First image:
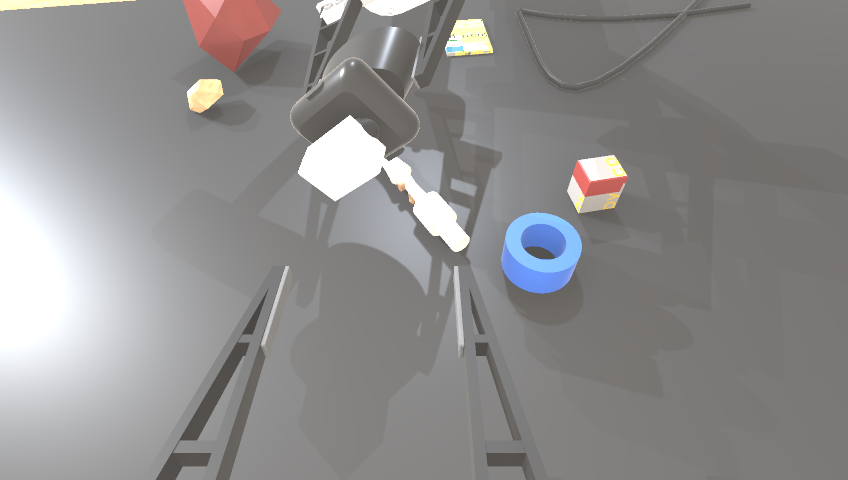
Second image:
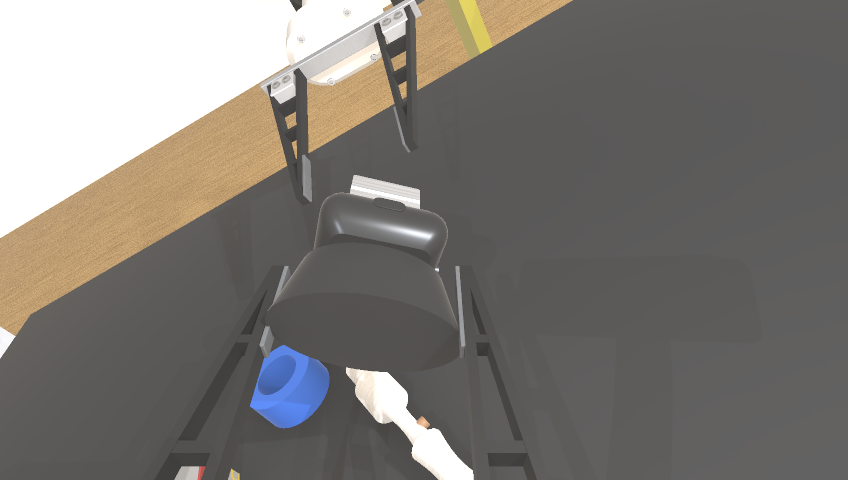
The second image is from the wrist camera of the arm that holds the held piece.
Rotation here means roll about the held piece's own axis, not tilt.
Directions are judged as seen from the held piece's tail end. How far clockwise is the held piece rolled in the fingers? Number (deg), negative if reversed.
15
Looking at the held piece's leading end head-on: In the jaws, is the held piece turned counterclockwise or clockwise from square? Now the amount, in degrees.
Counterclockwise, 15°
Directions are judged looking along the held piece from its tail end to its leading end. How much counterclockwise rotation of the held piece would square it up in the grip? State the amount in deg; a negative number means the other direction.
15
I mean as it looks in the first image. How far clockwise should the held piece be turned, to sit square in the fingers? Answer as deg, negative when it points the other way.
15
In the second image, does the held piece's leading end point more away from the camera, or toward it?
Away
